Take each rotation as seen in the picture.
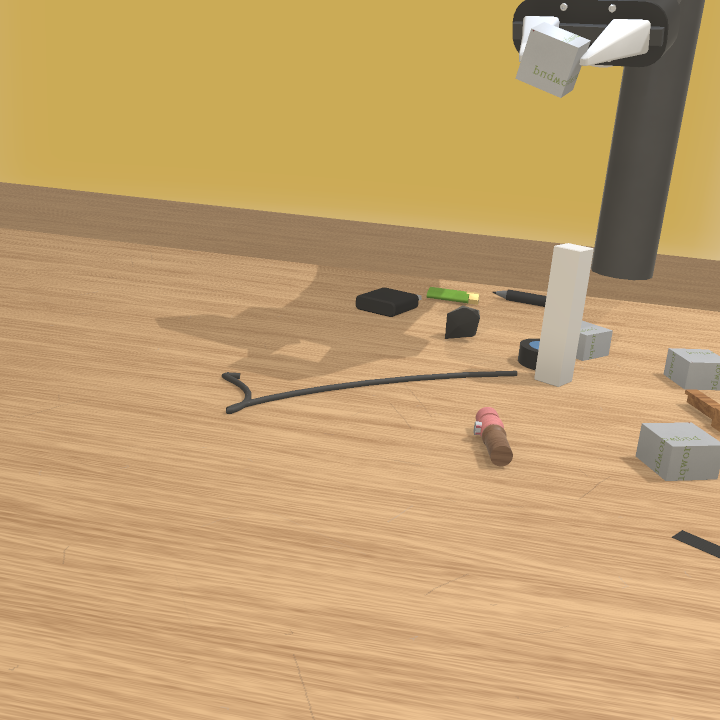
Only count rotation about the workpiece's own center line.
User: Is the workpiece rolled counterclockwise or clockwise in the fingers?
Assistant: clockwise
